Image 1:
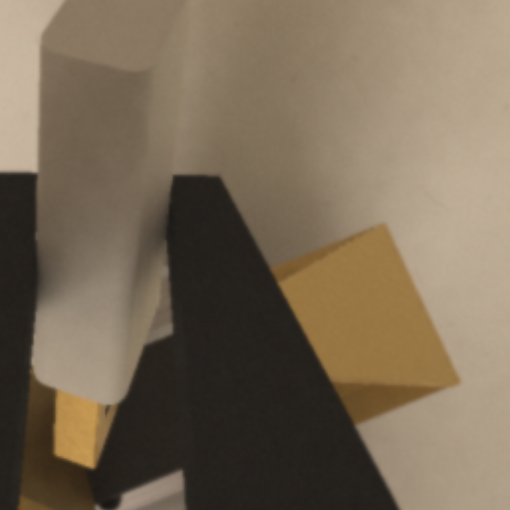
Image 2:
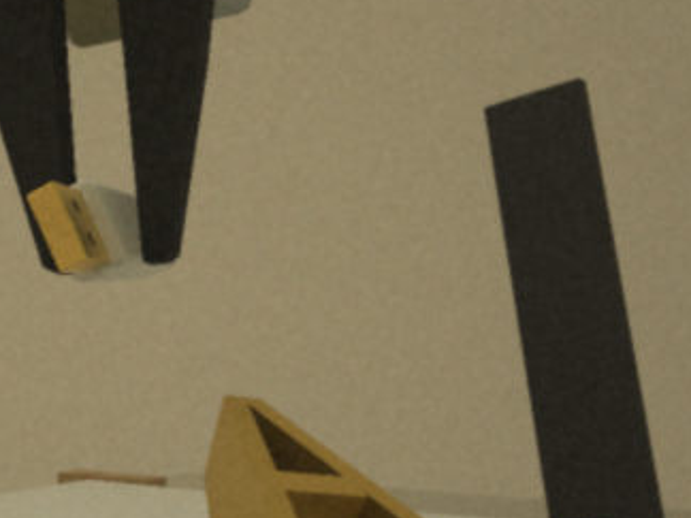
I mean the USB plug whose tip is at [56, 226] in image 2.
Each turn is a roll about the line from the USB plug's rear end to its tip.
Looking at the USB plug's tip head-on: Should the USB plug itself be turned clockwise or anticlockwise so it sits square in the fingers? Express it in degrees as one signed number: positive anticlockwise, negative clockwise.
-19
